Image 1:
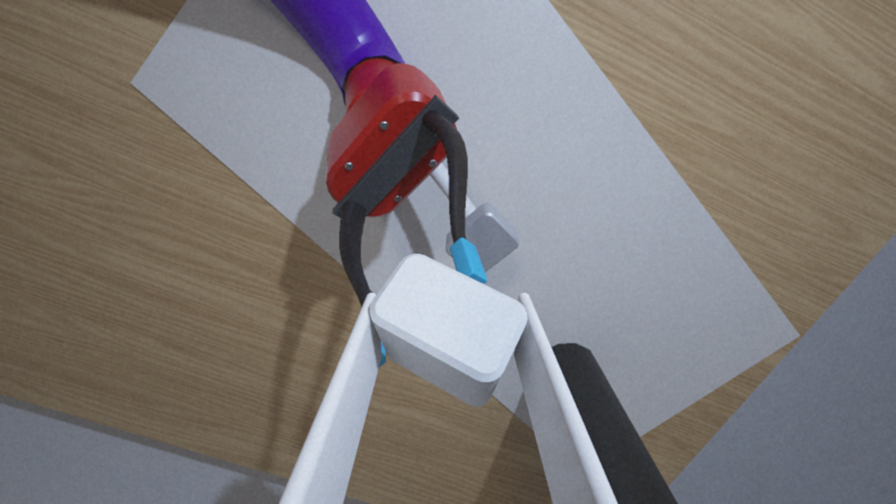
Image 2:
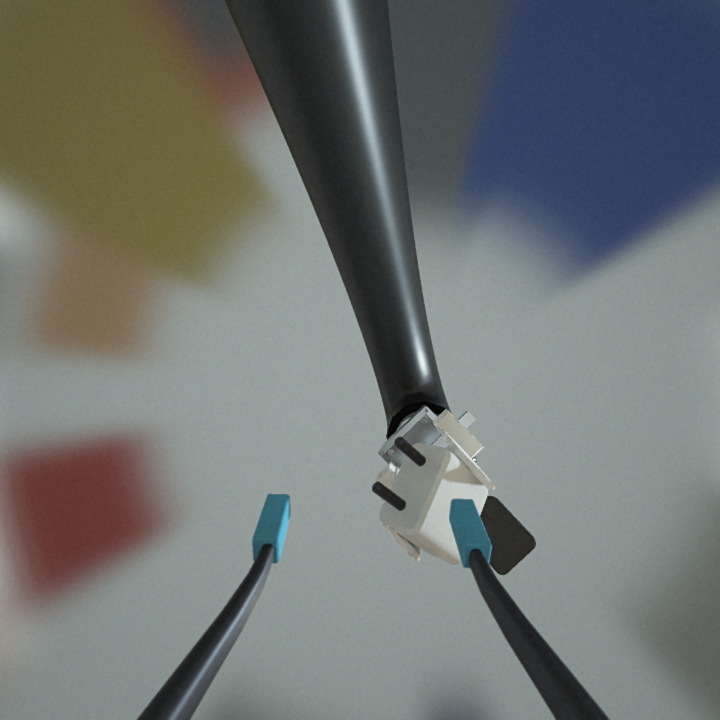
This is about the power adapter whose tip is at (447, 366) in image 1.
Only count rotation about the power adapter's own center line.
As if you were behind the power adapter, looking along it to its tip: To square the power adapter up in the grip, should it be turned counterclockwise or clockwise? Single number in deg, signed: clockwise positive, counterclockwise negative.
-29
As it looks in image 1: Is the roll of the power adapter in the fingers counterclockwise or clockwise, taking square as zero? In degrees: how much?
Clockwise, 29°
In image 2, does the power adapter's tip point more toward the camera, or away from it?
Toward
